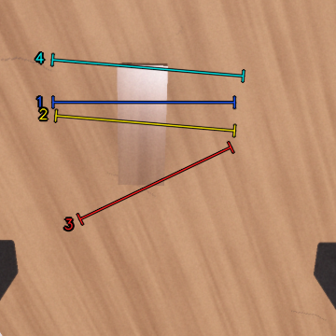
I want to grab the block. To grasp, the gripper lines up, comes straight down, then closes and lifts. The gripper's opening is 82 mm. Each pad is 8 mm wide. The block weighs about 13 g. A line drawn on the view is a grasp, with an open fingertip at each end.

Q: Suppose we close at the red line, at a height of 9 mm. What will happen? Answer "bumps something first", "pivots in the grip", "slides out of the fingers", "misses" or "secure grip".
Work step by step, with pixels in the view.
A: Open fingertips: [80, 219] and [230, 147]
Way in: clear.
The fingers overlap it by 11 mm from their tips.
They meet a corner or a slope.
That's too steep for friction to hold.
Answer: slides out of the fingers
